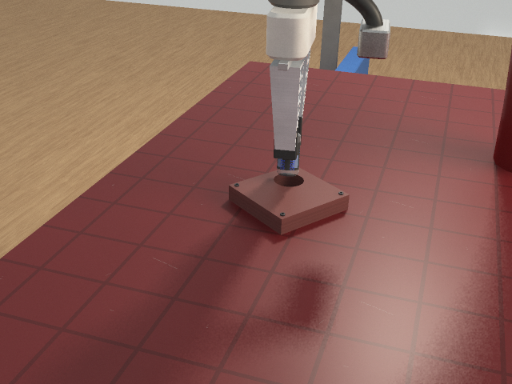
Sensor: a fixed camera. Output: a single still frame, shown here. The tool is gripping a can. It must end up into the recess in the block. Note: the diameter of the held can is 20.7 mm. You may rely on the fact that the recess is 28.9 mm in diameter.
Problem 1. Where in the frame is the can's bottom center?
[287, 174]
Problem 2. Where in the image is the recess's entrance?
[288, 179]
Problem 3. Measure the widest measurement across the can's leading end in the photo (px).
18 px
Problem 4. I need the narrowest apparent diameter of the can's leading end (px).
3 px
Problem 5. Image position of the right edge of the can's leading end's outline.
[296, 175]
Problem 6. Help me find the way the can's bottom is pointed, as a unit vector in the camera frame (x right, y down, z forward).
[-0.05, 0.98, 0.22]
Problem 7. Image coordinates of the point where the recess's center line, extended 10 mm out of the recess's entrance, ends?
[289, 170]
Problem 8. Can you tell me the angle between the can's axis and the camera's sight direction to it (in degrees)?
79 degrees
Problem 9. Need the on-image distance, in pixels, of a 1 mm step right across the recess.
1.1
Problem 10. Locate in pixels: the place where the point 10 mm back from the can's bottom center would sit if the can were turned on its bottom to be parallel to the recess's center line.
[287, 165]
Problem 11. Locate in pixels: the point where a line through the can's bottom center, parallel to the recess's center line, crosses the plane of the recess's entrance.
[287, 179]
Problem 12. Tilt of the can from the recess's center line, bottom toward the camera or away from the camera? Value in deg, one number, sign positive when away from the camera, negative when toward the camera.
-15
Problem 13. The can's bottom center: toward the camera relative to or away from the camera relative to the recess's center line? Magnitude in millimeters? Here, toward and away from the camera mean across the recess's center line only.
Away, 0.2 mm
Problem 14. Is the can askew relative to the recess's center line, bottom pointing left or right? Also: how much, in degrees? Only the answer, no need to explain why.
0 degrees
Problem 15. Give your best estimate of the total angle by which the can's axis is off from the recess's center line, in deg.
15 degrees
